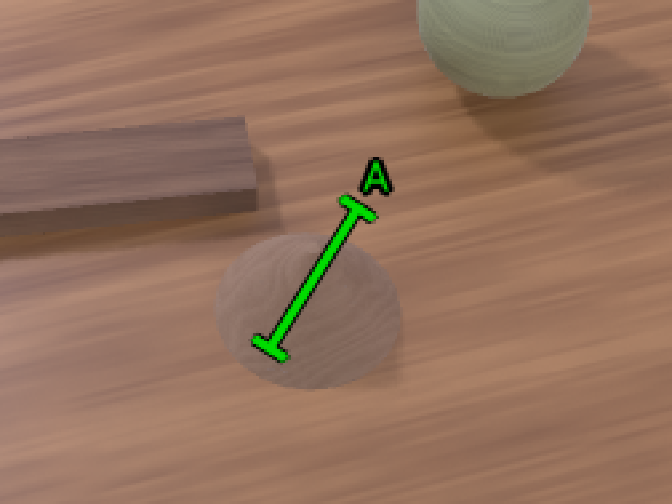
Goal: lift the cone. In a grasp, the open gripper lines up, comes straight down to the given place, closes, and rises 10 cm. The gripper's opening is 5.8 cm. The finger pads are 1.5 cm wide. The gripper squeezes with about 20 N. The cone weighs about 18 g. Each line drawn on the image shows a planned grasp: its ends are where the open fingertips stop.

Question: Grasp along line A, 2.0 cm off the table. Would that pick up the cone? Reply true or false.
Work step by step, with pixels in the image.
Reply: Open fingertips: (269, 348) and (357, 208)
Way in: clear.
The fingers overlap it by 1.3 cm from their tips.
They meet a corner or a slope.
That's too steep for friction to hold.
Answer: false
